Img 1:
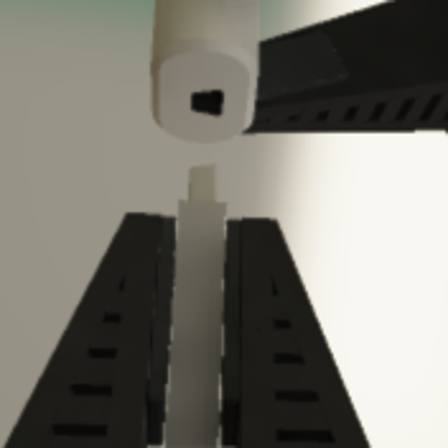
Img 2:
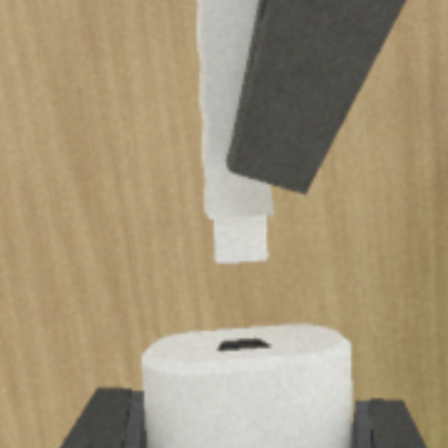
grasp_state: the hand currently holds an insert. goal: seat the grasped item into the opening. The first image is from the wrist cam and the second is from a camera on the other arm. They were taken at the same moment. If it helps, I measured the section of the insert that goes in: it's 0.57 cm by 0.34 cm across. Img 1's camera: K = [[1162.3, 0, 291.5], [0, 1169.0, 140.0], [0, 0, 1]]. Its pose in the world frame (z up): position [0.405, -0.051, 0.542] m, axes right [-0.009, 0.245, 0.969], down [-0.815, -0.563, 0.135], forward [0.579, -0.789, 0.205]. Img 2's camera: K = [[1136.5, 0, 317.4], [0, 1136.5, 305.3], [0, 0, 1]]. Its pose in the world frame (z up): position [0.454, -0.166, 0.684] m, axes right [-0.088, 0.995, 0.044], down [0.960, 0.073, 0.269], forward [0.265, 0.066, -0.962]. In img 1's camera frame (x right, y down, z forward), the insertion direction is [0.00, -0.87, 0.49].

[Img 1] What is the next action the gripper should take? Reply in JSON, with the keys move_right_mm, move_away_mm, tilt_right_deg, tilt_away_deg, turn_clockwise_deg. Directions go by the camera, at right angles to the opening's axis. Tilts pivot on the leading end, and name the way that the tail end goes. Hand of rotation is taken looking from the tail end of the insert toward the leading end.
{"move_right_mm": 0.0, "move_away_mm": 0.0, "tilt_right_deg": 0, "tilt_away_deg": 0, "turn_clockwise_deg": 0}
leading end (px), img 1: [203, 174]
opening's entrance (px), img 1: [206, 102]
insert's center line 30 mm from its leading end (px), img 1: [192, 421]
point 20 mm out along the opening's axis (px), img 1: [200, 250]
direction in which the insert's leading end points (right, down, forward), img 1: [0.00, -0.87, 0.49]
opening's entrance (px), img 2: [242, 344]
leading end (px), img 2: [239, 258]
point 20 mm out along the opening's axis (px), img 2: [236, 169]
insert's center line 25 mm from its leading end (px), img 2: [231, 27]
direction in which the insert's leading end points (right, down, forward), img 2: [0.01, 0.96, 0.28]
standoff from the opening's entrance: 10.1 mm
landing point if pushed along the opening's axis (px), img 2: [242, 344]
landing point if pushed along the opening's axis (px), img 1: [206, 102]
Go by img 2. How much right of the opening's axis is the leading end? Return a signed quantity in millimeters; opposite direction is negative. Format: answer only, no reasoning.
0.0
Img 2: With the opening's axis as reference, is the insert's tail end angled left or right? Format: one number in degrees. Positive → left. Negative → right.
0
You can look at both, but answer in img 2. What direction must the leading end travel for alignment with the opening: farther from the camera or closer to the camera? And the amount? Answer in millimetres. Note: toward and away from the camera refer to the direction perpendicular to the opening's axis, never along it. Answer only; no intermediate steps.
0.0 mm
